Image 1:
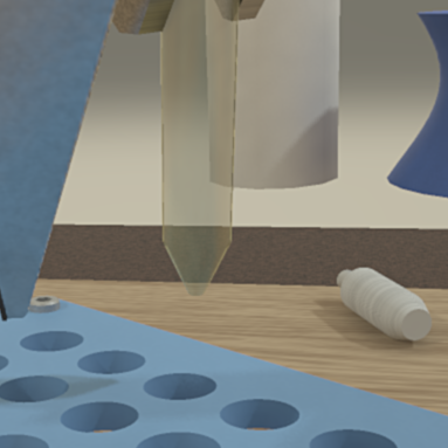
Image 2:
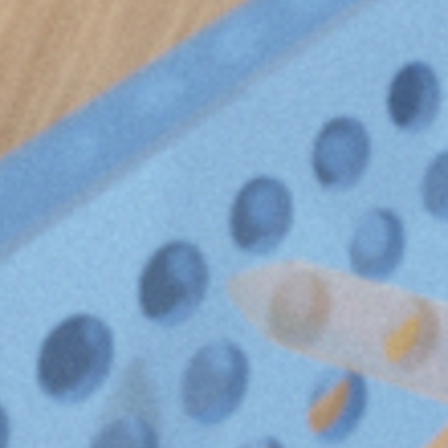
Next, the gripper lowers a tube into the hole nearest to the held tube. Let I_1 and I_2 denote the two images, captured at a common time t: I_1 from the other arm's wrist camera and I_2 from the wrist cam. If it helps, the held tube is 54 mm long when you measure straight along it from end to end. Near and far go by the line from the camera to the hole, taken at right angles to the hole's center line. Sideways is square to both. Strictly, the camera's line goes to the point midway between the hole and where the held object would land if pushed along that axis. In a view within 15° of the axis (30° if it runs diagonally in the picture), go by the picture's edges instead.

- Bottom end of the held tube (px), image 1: [196, 291]
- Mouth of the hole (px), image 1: [179, 386]
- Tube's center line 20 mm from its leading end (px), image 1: [197, 157]
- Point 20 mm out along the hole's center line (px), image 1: [176, 248]
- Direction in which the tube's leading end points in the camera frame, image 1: [0.02, 0.85, 0.53]
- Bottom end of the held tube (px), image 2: [232, 285]
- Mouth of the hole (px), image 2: [173, 283]
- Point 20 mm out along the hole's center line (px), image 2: [264, 322]
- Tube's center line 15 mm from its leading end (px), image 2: [331, 316]
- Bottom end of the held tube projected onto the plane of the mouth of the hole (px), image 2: [173, 260]
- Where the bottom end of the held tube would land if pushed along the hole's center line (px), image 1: [198, 383]
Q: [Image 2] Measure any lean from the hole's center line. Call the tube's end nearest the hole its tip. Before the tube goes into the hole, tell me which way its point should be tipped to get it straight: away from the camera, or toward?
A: Away
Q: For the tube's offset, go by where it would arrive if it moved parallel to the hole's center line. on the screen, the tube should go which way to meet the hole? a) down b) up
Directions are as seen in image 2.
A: a
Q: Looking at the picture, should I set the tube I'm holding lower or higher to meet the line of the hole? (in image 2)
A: lower
